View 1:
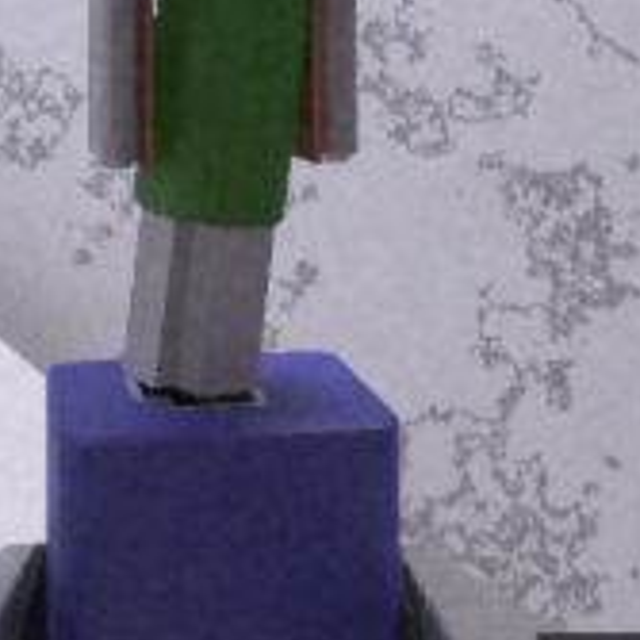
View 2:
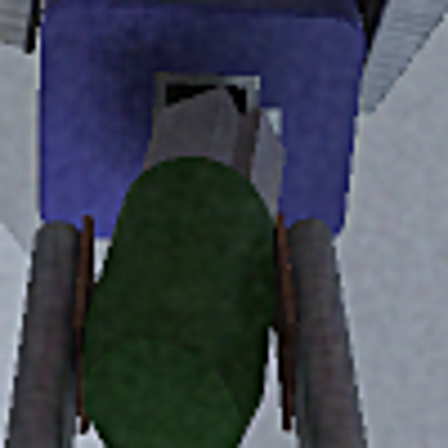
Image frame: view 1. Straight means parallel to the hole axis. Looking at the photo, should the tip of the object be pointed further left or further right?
It should be pointed further right.
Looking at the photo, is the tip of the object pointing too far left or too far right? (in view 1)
It's pointing too far left.
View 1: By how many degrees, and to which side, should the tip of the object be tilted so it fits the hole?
7° to the right
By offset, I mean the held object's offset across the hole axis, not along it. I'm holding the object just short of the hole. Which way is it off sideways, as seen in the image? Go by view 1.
Left.
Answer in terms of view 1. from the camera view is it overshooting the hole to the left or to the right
to the left
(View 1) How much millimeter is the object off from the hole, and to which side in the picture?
1.5 mm to the left
